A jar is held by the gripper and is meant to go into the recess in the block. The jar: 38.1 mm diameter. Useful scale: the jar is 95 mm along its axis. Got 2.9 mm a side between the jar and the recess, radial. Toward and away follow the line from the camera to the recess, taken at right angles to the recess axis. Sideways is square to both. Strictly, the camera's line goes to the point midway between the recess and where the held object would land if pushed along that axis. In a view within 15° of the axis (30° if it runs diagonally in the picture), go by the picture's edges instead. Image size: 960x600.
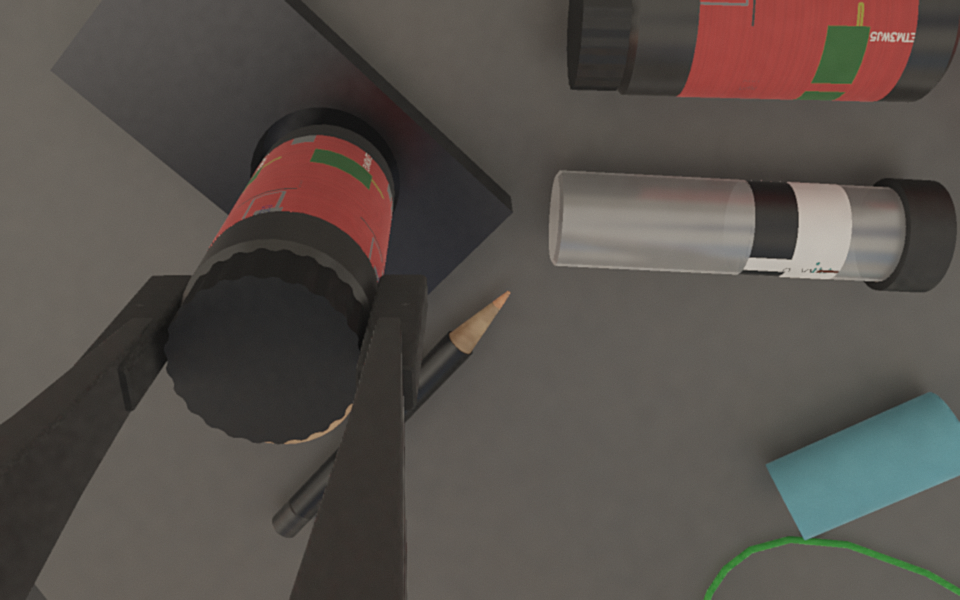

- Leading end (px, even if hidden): (327, 188)
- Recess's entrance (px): (325, 181)
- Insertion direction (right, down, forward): [-0.01, -0.42, 0.91]
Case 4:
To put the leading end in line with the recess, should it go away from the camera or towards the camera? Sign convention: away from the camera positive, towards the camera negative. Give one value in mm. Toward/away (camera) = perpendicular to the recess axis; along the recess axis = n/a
+1.9
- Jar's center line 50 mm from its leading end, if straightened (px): (293, 254)
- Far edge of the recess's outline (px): (293, 241)
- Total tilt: 3°
